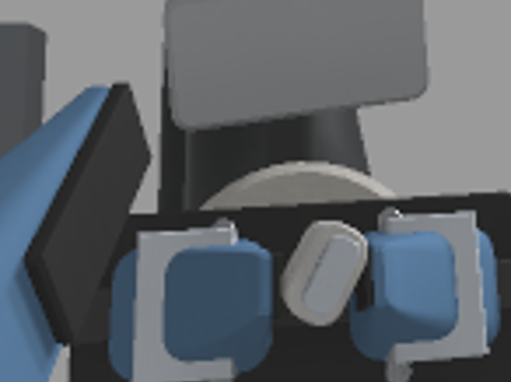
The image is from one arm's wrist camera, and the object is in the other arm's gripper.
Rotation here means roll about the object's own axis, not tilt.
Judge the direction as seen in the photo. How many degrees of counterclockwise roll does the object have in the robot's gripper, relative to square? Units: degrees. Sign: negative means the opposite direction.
-30
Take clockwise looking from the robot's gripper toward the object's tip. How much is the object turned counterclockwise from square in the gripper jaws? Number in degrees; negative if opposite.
30
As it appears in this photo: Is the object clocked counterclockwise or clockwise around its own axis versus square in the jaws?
clockwise
